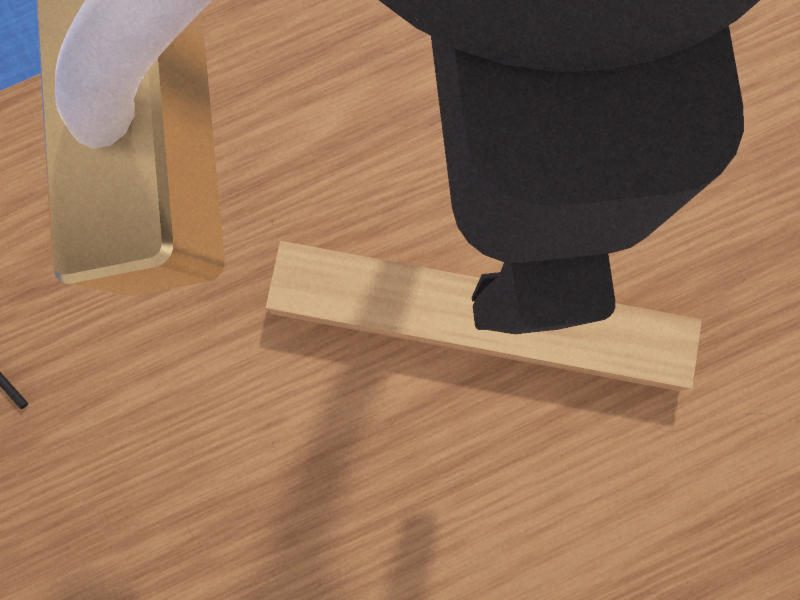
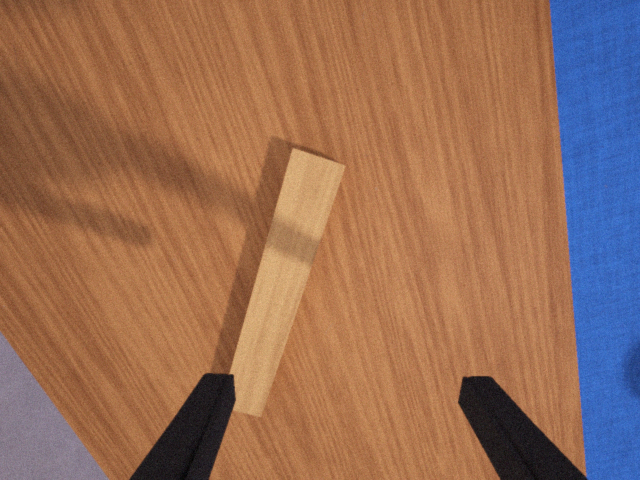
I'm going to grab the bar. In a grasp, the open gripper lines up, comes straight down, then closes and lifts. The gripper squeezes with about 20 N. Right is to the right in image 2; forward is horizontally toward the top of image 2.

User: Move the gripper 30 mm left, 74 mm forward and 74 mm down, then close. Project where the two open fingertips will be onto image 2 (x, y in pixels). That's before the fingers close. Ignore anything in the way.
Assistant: (204, 154) and (352, 156)

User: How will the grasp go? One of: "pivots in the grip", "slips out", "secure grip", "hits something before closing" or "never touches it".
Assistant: secure grip
